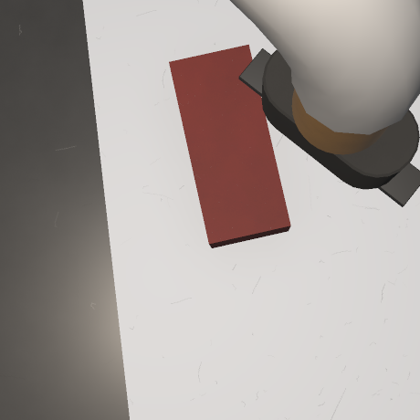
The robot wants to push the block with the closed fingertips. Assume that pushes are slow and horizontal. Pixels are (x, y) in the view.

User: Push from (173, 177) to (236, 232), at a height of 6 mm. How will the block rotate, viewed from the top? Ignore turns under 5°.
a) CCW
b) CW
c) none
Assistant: a
